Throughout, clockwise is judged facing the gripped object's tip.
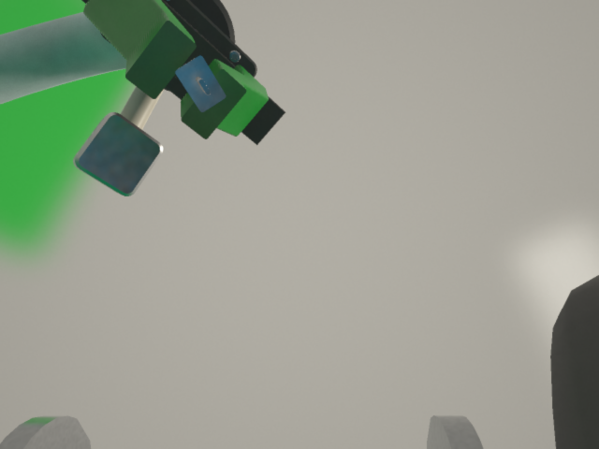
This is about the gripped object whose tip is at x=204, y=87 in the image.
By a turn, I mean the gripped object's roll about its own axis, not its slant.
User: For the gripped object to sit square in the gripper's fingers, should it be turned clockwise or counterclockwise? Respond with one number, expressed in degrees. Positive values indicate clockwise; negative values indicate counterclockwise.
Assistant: -19
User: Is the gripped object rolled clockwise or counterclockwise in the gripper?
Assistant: Clockwise
